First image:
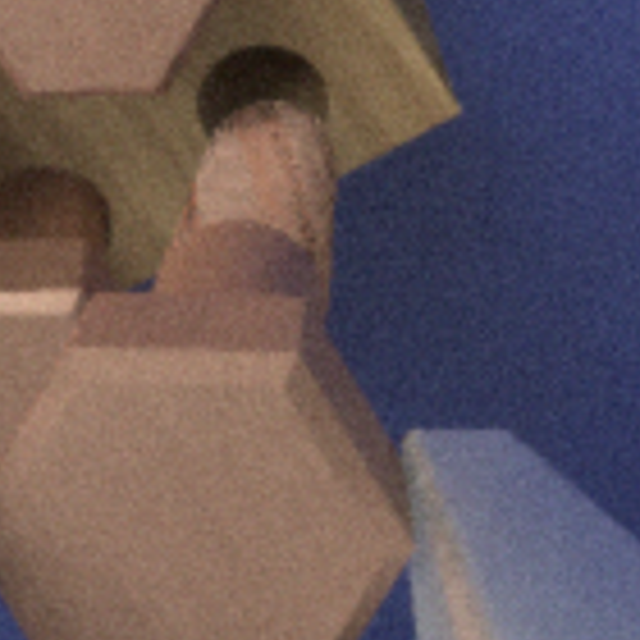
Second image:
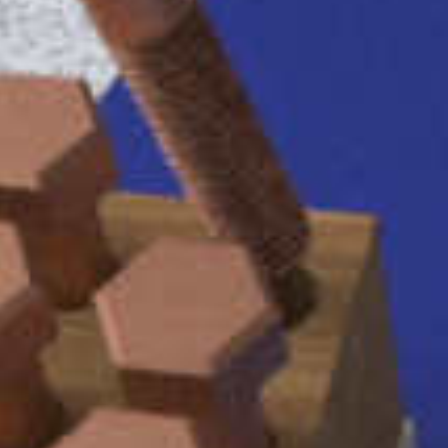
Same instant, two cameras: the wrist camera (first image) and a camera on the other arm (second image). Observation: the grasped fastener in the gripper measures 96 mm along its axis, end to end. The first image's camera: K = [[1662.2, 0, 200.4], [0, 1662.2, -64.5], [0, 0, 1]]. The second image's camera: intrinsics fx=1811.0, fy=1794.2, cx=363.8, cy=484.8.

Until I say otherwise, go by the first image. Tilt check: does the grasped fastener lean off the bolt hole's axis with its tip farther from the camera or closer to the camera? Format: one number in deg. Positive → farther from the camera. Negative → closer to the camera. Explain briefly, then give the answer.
If it were straight, the grasped fastener would be seen about 28° from end-on
It's seen about 15° from end-on
Its back end leans 28 - 15 = 13° closer to the camera, so its tip points farther from the camera
Final answer: 13
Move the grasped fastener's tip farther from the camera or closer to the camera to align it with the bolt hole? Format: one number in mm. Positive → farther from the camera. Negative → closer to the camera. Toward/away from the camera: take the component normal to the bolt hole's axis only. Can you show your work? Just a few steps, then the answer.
The first image: tip at (271,164), bolt hole at (263,105)
The second image: tip at (270,249), bolt hole at (272,297)
Let g be the gap along the axis, d the offset away from the first image's camera, and s the offset to the right in the first image
s ≈ 0.5 mm
In the first image it looks 7.0 mm out along the axis: 0.44 g + 0.9 d = 7.0
In the second image it looks 7.8 mm out along the axis: 0.66 g - 0.57 d + 0.49 s = 7.8
Solving: g = 12.8 mm, d = 1.5 mm
Final answer: -1.5
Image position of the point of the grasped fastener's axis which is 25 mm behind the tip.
(258,223)
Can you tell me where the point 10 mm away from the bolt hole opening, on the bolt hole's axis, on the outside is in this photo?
(266,142)
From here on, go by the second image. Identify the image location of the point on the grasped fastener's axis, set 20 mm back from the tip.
(224,160)
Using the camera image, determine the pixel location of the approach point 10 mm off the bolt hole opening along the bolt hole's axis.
(264,258)
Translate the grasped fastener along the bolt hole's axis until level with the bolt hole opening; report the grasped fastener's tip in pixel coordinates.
(281,299)
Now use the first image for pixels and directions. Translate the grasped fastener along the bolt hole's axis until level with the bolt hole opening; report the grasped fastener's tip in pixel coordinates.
(267,115)
